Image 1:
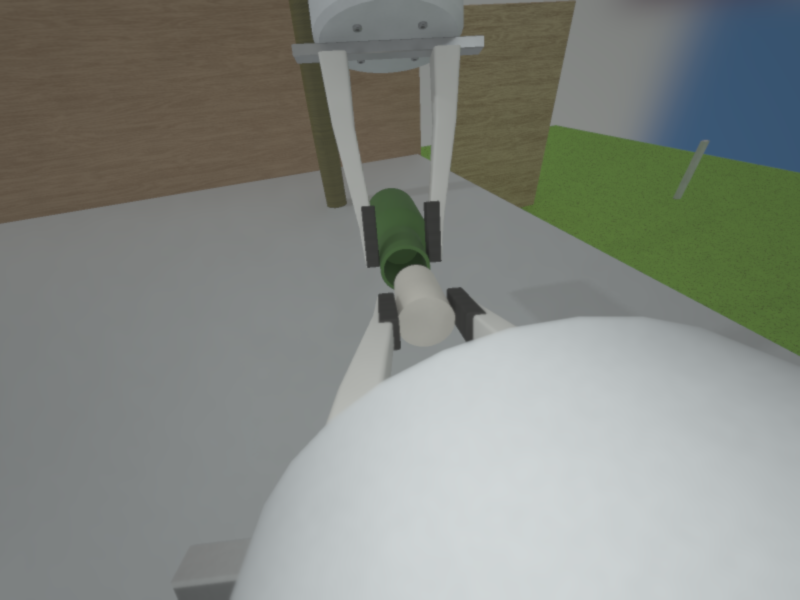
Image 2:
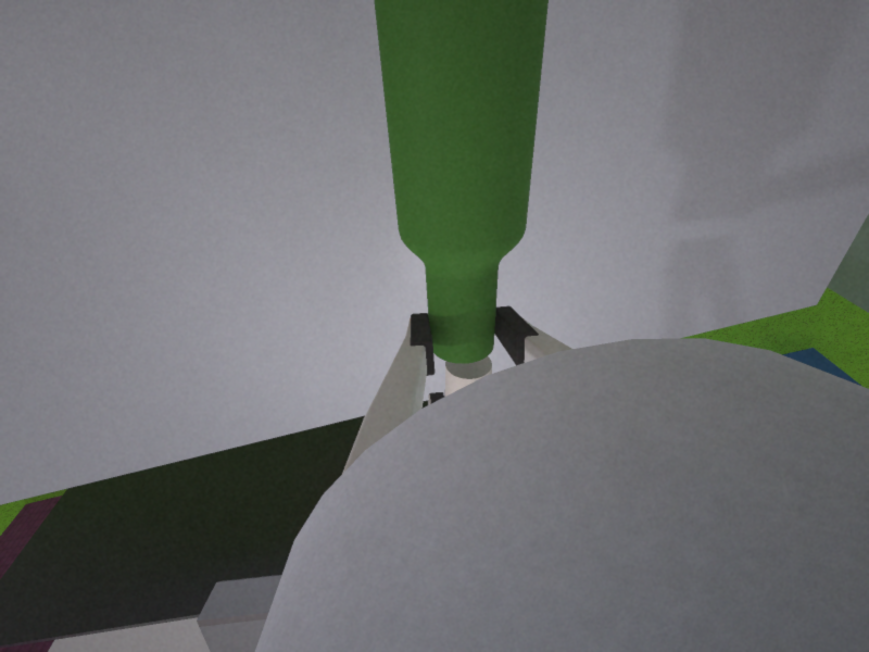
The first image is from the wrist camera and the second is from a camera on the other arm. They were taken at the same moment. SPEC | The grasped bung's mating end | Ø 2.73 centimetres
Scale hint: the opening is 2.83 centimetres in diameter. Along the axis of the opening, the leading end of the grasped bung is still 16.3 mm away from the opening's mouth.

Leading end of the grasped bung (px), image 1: (415, 284)
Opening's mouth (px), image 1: (405, 269)
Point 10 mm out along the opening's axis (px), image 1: (407, 275)
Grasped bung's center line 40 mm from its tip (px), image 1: (425, 320)
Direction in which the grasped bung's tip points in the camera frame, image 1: [-0.09, -0.49, 0.87]
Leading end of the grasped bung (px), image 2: (468, 363)
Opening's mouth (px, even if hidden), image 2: (461, 343)
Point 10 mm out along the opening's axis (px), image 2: (462, 358)
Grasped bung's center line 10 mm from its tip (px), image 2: (468, 377)
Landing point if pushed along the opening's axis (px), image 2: (468, 339)
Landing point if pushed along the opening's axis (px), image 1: (411, 273)
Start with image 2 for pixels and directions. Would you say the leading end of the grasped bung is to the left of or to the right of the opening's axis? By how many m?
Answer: Right, 0.0035 m
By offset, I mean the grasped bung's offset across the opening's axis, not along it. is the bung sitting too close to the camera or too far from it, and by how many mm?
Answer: too far from the camera, 3.9 mm
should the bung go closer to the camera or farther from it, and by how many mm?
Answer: closer to the camera, 3.9 mm
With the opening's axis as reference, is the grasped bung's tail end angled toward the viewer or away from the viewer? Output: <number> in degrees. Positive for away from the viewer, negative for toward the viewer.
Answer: 0
